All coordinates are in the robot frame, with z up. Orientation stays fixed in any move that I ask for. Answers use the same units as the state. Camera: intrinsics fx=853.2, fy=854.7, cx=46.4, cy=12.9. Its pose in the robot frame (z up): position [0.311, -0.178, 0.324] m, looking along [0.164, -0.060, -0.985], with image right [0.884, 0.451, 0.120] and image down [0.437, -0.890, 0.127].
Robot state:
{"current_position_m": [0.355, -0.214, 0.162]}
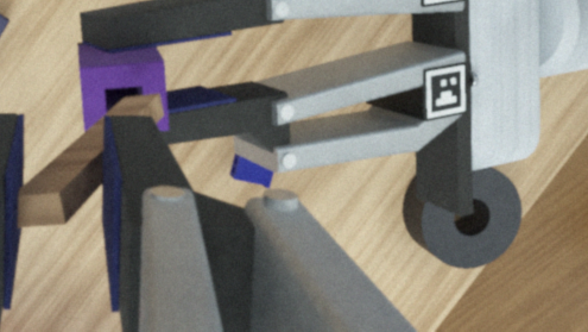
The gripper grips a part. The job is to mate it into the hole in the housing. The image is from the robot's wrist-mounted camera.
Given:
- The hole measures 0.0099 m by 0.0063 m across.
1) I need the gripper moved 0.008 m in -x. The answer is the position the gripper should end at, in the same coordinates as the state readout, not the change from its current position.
[0.347, -0.214, 0.162]
